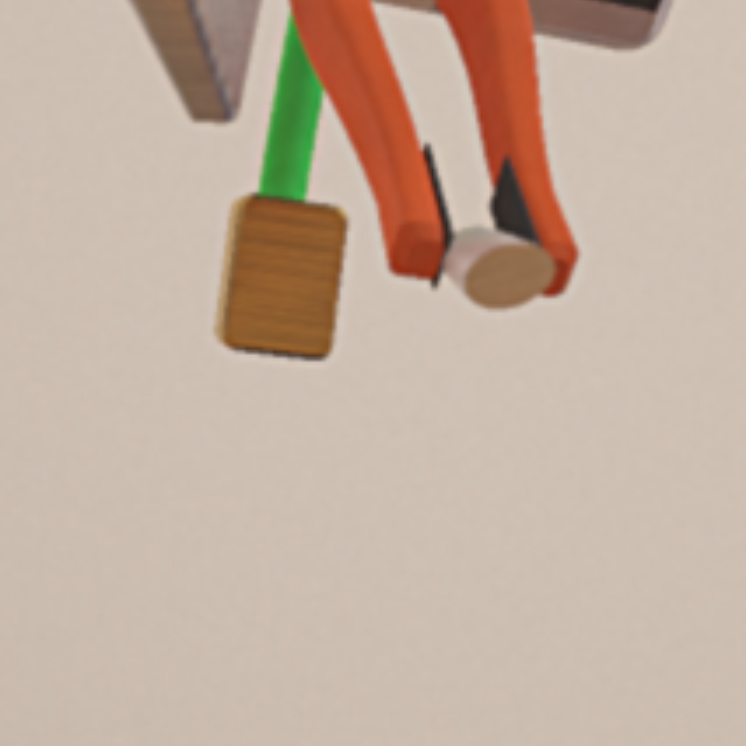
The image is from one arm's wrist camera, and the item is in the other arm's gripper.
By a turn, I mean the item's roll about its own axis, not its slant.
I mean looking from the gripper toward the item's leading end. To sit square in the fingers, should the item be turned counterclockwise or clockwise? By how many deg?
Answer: Counterclockwise, 27 deg
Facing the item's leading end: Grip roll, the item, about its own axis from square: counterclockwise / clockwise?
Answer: Counterclockwise
